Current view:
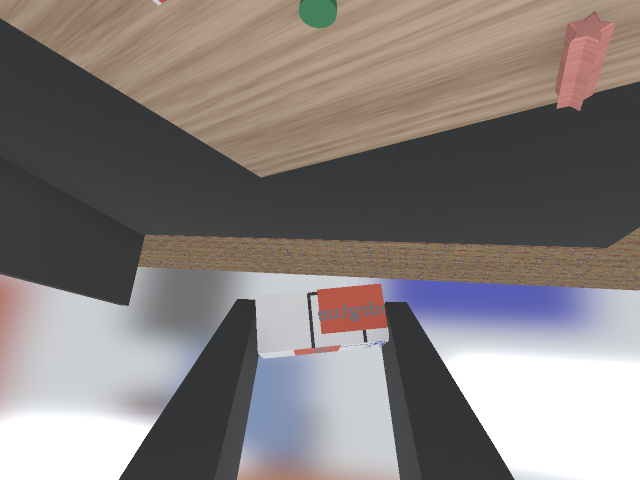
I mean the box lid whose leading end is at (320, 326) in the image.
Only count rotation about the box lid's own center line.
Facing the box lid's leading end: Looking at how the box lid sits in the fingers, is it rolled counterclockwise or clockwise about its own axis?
Clockwise

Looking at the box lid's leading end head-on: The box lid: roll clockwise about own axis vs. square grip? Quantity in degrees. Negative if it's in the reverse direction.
+6.8

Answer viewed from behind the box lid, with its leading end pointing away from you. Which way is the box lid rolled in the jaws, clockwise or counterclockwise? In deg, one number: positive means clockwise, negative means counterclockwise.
-6.8

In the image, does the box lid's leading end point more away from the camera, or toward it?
Away
